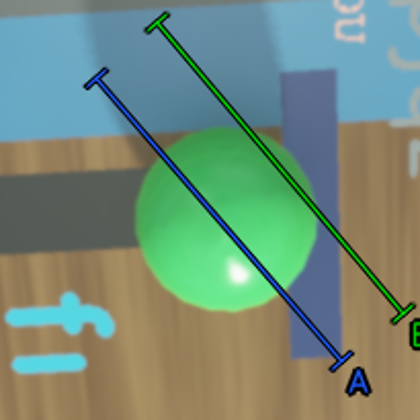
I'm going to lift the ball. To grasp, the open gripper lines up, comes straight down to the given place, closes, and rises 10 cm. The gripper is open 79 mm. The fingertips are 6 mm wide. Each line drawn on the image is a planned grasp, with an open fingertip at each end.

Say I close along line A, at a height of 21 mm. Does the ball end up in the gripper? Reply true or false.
true
